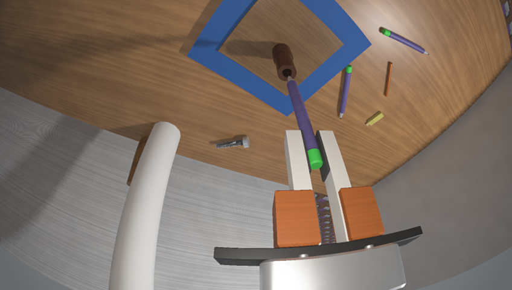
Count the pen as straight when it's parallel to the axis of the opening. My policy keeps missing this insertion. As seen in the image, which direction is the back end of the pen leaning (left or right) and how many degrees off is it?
Right, 2 degrees
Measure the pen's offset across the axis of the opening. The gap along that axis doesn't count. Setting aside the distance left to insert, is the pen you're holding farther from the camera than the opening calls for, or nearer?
Nearer
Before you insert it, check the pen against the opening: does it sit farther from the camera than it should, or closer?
Closer
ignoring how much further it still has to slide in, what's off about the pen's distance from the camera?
it's too close
